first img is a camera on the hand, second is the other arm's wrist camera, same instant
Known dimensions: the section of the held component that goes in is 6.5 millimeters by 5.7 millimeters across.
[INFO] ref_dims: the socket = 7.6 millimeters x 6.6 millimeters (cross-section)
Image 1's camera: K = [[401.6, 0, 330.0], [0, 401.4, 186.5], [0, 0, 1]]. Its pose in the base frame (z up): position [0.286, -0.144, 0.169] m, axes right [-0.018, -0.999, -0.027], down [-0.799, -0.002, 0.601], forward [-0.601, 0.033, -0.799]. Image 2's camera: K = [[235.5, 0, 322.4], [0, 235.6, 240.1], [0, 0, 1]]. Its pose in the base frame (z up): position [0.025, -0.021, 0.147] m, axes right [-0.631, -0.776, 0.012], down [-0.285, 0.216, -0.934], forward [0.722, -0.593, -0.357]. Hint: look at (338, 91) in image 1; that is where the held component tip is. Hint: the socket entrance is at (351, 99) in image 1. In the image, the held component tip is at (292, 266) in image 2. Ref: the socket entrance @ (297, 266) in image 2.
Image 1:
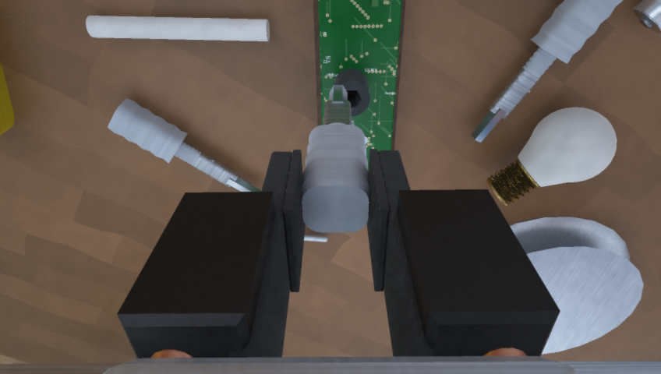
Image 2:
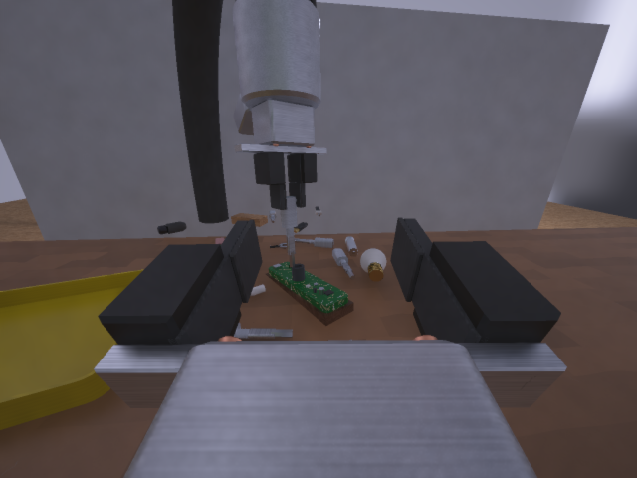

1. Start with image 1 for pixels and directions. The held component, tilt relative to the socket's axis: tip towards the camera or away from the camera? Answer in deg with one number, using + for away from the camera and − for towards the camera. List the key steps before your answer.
If it were straight, the held component would be seen about 19° from end-on
It's seen about 20° from end-on
Its tail end leans 20 - 19 = 1° away from the camera, so its tip points towards the camera
Answer: -1

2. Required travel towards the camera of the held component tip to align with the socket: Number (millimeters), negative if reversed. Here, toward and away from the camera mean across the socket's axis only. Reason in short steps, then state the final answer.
Image 1: tip at (338, 91), socket at (351, 99)
Image 2: tip at (292, 266), socket at (297, 266)
Let g be the gap along the axis, d the offset away from image 1's camera, and s the offset to the right in image 1
s ≈ -4.9 mm
In image 1 it looks -2.8 mm out along the axis: 0.35 g + 0.94 d + 0.04 s = -2.8
In image 2 it looks 0.6 mm out along the axis: 0.92 g - 0.34 d + 0.21 s = 0.6
Solving: g = 0.7 mm, d = -3.0 mm
Answer: -3.0

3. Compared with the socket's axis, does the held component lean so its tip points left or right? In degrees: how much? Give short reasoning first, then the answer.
Tip at (338, 91)
50 mm back along its center line: (336, 156)
If it were straight, that would be at (336, 155)
The difference has a component of 0.7 px right
At about 3.73 px/mm, that's 0.7 / 3.73 = 0.2 mm
Its tail end leans asin(0.2 / 50) = 0° that way
Answer: 0 degrees

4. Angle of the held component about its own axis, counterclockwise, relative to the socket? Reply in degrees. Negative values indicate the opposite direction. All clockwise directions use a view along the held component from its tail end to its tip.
0

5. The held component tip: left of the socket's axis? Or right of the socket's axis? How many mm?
Left, 4.9 mm
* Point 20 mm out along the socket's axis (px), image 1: (352, 120)
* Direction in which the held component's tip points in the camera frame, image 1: [0.03, -0.54, 0.84]
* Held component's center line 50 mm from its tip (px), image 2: (289, 221)
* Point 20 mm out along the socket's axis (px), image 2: (296, 248)
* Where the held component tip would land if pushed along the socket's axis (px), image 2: (292, 266)
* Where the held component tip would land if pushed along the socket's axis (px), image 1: (338, 91)
